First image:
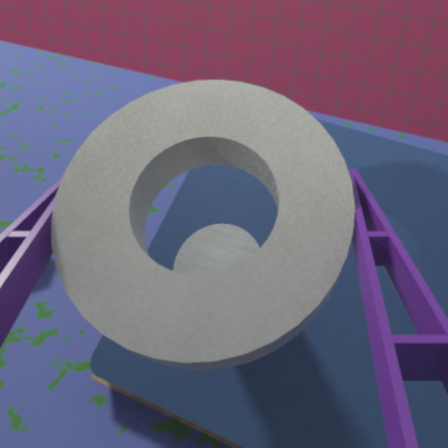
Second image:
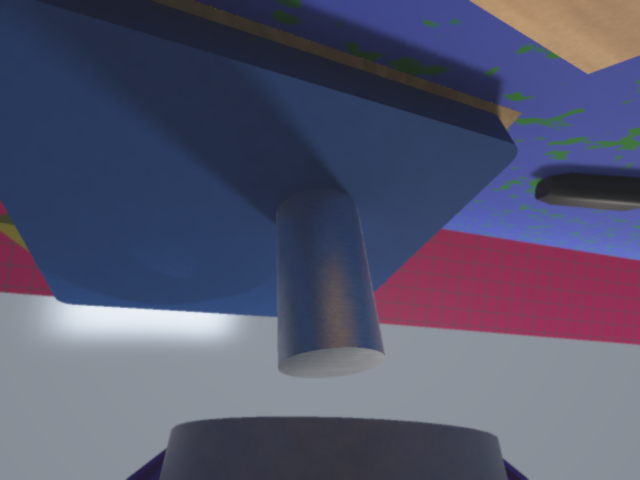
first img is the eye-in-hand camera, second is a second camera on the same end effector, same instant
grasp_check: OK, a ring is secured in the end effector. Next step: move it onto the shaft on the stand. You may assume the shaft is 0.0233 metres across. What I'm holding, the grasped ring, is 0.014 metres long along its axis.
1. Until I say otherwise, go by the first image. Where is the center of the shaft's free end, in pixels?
[217, 266]
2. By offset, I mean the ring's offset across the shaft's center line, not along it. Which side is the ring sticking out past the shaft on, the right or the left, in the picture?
right
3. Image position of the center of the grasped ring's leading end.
[212, 224]
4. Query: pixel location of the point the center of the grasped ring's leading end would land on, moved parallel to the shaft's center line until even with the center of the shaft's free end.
[224, 242]
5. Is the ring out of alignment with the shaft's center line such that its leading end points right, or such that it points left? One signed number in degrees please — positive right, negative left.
-6.3
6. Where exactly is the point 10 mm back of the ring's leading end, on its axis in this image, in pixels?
[207, 208]
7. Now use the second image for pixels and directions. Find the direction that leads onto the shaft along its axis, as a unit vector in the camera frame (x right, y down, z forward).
[-0.08, -0.82, 0.56]
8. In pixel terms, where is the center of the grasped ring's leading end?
[332, 438]
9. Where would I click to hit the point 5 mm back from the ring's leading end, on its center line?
[331, 466]
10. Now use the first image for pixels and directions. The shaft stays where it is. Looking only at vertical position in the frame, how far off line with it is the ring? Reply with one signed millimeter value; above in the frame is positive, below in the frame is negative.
+6.4 mm
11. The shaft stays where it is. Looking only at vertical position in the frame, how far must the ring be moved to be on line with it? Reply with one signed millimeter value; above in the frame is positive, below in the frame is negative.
-6.4 mm
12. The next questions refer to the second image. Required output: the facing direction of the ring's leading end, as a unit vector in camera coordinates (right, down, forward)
[0.03, -0.82, 0.56]
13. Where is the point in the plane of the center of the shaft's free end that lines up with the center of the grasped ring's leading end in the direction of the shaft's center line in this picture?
[326, 372]
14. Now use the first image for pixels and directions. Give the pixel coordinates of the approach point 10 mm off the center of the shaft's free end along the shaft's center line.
[208, 255]
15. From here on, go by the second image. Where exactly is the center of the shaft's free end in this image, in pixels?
[331, 364]
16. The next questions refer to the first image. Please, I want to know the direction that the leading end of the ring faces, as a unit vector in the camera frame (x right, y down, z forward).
[0.00, 0.48, 0.88]
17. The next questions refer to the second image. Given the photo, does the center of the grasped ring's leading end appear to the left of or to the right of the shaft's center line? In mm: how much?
Left, 1.4 mm
